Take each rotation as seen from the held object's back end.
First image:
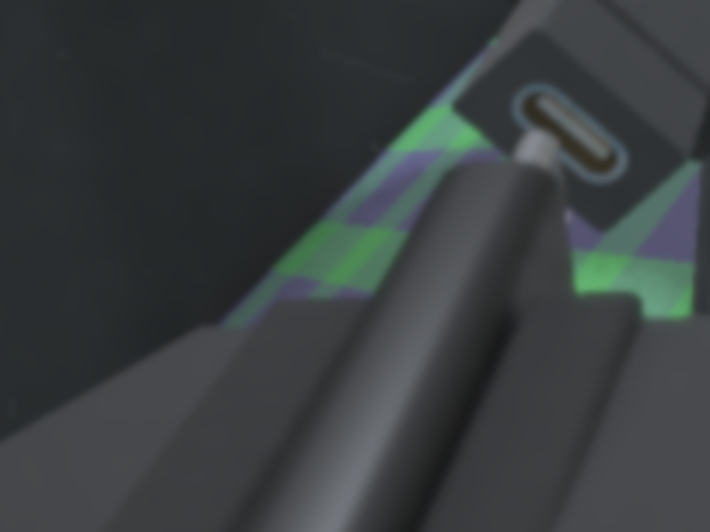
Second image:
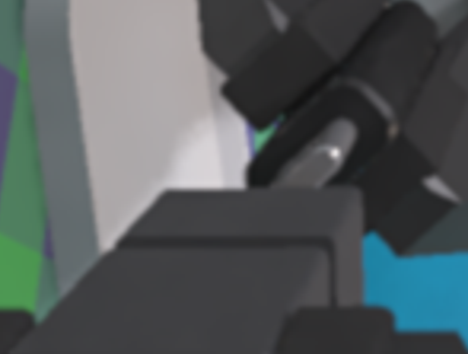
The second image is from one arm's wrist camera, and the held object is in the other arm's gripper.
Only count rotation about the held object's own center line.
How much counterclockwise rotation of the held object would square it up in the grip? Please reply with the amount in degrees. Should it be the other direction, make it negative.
0
